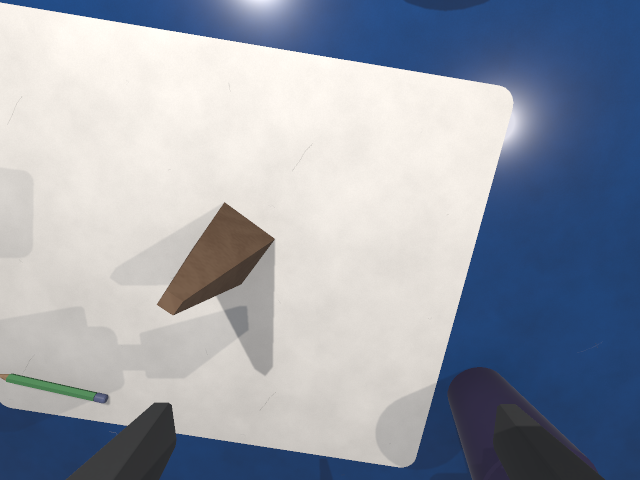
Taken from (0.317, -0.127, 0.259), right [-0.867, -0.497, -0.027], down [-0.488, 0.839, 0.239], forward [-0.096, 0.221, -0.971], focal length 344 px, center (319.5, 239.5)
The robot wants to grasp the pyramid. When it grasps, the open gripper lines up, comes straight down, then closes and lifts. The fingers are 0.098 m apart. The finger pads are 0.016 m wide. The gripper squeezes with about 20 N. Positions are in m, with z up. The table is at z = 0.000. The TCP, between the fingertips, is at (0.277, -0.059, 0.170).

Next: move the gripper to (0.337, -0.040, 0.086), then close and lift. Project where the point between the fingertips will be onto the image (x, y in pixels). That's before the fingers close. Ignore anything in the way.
(217, 281)

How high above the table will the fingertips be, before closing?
0.086 m

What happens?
It's held firmly, and lifts cleanly.
